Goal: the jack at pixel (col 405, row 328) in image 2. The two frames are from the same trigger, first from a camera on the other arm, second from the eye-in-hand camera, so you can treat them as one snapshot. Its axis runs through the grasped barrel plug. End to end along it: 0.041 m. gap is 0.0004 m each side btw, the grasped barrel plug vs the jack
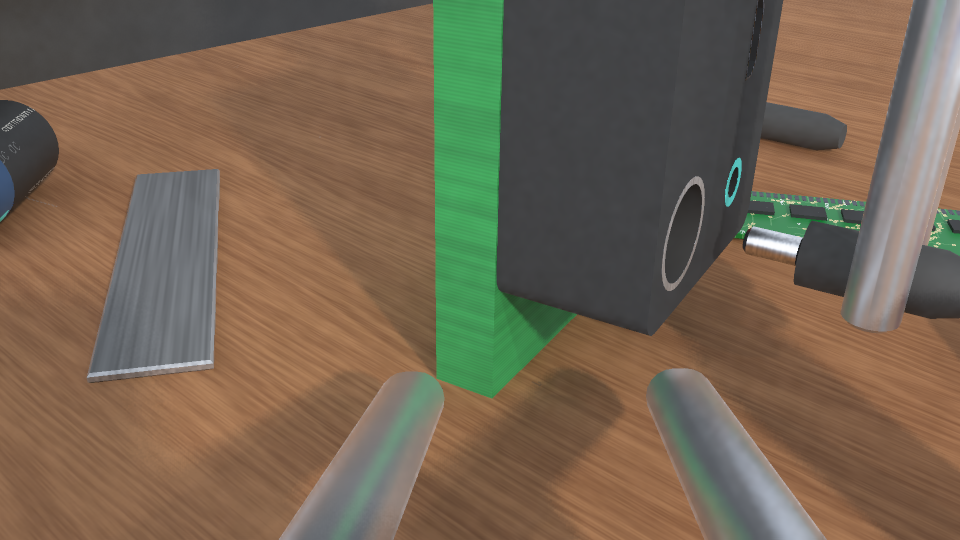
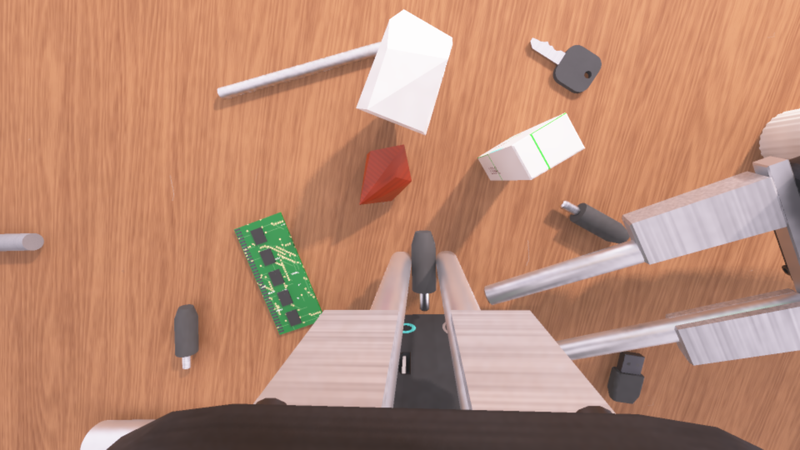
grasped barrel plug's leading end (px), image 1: (745, 239)
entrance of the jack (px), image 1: (733, 182)
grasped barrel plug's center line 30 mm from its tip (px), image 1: (912, 278)
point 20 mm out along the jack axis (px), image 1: (836, 203)
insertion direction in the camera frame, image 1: [-0.86, -0.25, 0.45]
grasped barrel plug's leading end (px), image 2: (424, 309)
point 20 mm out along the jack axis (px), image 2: (404, 290)
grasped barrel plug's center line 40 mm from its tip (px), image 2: (423, 234)
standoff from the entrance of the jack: 7 mm
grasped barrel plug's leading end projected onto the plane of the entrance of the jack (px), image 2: (424, 321)
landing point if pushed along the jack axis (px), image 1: (712, 231)

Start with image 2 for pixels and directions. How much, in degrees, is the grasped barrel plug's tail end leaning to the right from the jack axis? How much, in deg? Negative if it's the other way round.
0

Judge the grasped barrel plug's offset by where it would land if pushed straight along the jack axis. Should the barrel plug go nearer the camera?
Yes

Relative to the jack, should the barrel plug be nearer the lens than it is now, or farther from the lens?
Nearer
